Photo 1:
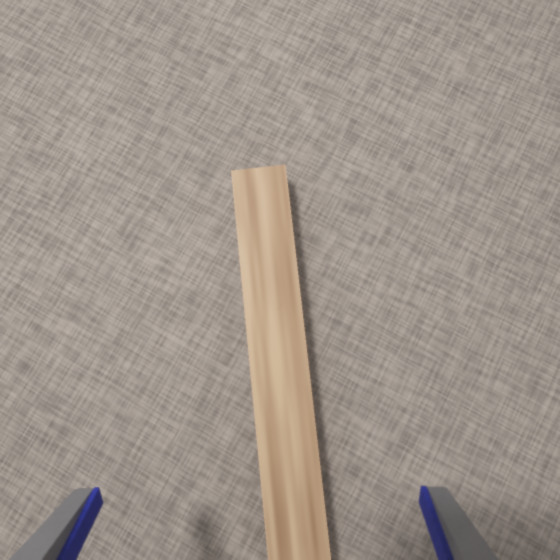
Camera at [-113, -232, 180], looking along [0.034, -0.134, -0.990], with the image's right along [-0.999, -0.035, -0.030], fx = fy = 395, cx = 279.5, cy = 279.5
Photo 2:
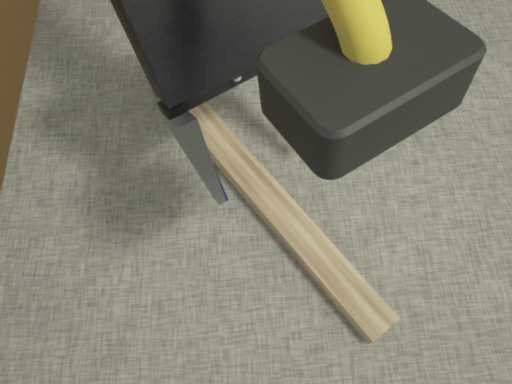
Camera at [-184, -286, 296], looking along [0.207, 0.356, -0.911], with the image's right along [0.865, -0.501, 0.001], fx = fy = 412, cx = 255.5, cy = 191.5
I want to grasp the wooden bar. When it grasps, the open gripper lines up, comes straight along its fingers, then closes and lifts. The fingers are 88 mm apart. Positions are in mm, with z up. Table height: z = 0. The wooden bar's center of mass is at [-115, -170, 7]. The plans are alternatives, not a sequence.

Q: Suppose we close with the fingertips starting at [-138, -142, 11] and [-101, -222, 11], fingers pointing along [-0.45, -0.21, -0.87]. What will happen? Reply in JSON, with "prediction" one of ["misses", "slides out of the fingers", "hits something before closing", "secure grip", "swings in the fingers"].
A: {"prediction": "hits something before closing"}

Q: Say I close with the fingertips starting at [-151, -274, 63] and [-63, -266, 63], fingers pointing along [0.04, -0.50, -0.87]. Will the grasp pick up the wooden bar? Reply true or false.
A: false

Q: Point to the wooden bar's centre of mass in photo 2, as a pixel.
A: [257, 186]
